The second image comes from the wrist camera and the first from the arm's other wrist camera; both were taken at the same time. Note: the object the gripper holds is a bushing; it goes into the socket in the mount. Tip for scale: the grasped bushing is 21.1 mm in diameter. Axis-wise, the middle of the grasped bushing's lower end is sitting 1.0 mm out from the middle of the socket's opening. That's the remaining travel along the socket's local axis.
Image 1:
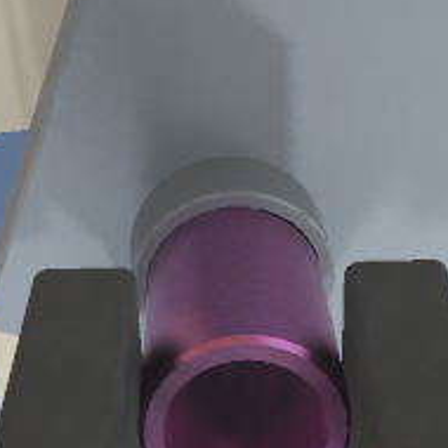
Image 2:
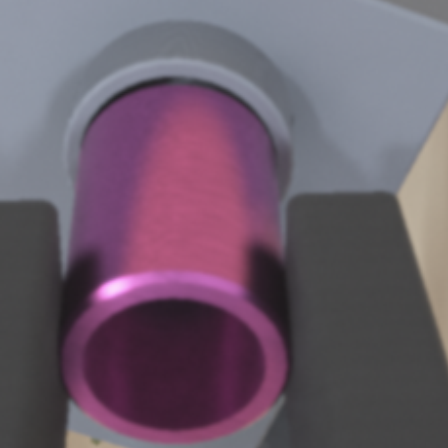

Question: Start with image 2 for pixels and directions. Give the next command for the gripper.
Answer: Swing the bushing's tail end 3° to the left and 4° nearer to the camera, pivoting on its leading end. Then slide it straight in.
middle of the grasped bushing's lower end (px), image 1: (235, 288)
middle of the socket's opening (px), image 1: (234, 284)
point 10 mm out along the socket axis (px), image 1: (241, 329)
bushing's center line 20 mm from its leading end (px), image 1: (241, 376)
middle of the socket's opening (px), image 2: (177, 163)
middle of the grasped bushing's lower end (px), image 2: (177, 168)
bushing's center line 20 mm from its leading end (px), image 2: (175, 291)
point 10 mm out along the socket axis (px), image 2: (171, 214)
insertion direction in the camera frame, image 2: [0.07, -0.51, 0.86]
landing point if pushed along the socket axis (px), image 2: (177, 163)
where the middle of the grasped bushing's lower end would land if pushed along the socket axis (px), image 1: (234, 283)
